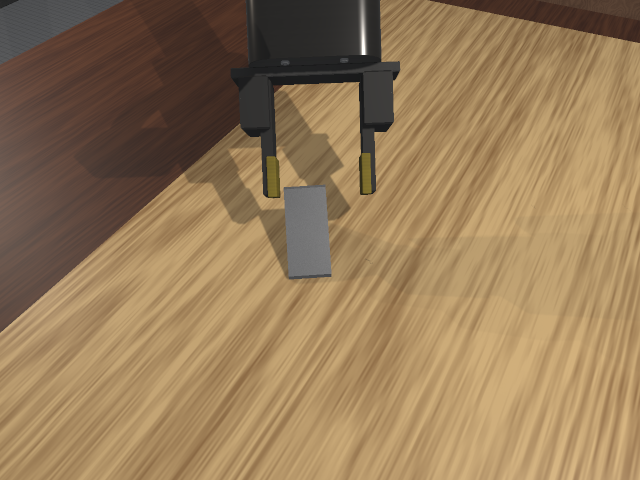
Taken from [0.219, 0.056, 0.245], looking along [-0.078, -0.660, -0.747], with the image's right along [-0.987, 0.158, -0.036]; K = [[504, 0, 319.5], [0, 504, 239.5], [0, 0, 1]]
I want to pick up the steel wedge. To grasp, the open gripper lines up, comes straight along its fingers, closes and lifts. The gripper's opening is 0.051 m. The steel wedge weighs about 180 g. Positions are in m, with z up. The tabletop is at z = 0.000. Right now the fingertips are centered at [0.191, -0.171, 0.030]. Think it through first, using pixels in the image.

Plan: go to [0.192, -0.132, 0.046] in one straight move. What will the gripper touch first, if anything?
Path of the gripper's tip: [319, 195] to [328, 222]
Height above the table: 0.030 m to 0.046 m
Nothing is in the way.
Answer: Nothing
